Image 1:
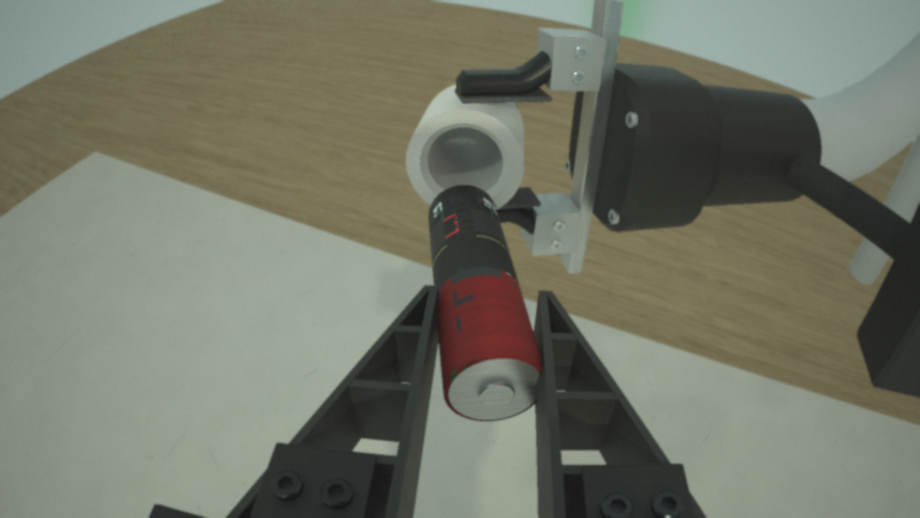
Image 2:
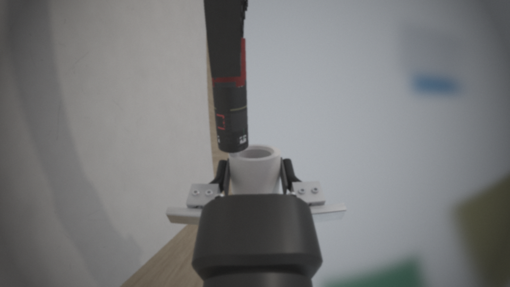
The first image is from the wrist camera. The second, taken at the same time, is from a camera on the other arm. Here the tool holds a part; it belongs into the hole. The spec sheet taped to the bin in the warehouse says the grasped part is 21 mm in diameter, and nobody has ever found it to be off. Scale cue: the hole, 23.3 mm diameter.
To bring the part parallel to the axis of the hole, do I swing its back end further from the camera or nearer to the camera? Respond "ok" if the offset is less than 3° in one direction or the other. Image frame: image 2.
further
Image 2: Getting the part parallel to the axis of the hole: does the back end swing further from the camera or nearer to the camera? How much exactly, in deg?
further, 11.5°
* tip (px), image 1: x=462, y=214
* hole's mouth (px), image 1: x=464, y=165
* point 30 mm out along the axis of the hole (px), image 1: x=452, y=215
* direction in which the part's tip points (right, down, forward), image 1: [-0.10, -0.58, 0.81]
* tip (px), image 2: x=233, y=145
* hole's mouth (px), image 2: x=254, y=151
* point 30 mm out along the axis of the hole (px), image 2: x=253, y=107
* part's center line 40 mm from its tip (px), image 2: x=229, y=87
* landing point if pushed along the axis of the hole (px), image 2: x=233, y=152
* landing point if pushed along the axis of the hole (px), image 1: x=463, y=207
